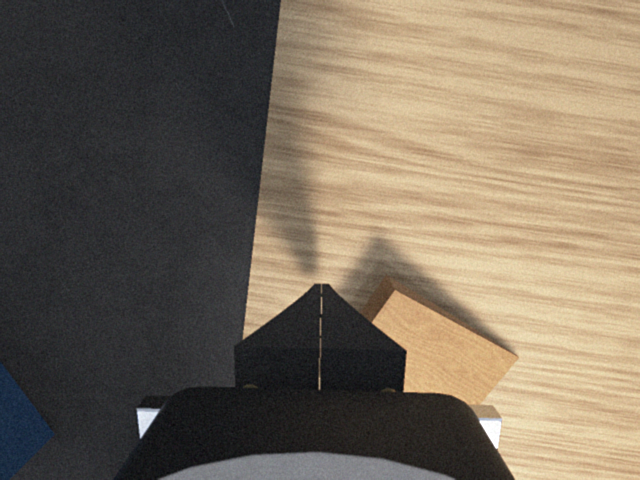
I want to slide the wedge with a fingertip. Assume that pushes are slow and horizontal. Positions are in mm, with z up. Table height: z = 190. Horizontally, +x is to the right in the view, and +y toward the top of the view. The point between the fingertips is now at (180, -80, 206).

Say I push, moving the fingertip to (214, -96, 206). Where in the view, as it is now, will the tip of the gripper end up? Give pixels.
(390, 331)

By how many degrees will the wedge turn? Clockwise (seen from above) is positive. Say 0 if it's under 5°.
0

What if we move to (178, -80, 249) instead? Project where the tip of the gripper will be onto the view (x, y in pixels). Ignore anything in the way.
(315, 344)

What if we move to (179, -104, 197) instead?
(320, 335)

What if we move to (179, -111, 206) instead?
(319, 357)
